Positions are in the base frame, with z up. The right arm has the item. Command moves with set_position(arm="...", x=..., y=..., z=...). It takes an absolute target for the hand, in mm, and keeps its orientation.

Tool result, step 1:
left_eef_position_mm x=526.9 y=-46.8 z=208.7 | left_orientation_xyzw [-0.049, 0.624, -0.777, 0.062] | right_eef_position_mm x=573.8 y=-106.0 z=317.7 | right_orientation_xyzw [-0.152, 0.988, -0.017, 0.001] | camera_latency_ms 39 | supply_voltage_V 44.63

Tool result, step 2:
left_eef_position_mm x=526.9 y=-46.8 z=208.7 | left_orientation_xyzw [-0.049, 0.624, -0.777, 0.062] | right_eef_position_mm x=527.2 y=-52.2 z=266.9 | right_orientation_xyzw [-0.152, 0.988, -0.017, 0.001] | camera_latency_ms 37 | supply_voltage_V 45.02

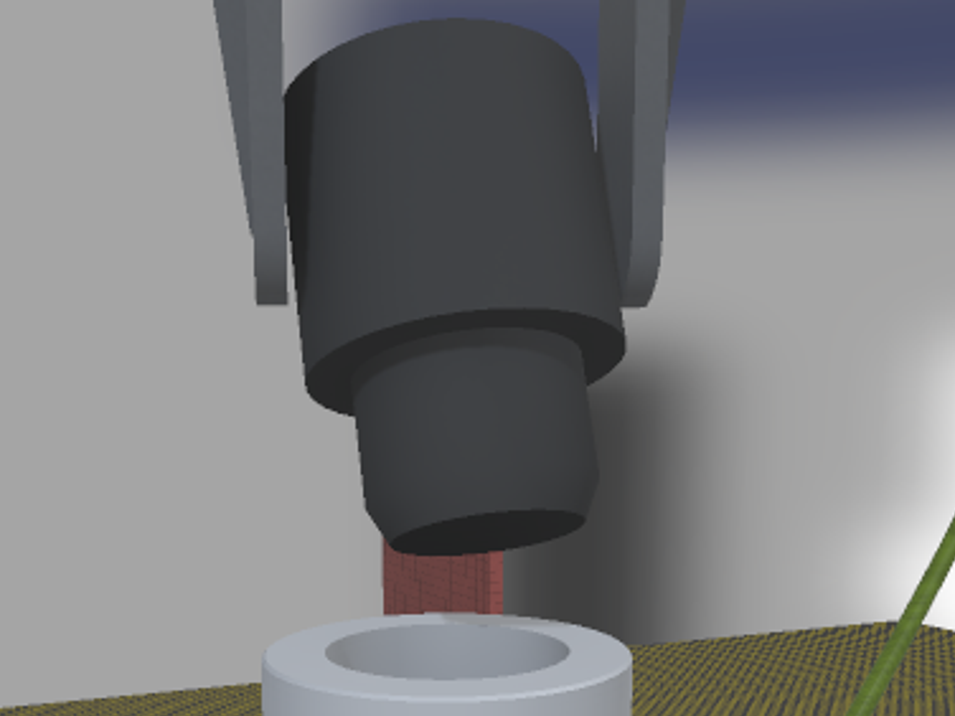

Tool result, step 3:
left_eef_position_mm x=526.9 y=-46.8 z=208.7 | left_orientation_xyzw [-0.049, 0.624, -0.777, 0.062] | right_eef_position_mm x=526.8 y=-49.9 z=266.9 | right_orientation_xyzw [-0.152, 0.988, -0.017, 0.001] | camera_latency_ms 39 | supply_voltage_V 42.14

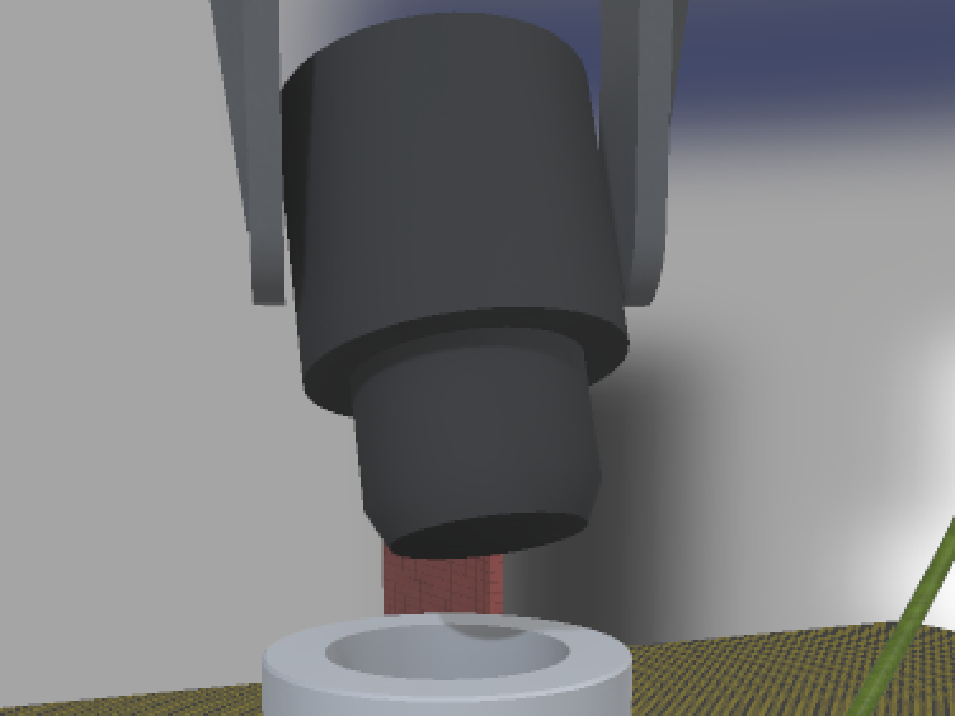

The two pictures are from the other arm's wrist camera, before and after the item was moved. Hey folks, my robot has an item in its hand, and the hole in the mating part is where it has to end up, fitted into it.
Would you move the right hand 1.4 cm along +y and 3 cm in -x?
set_position(arm="right", x=496.8, y=-35.9, z=266.9)
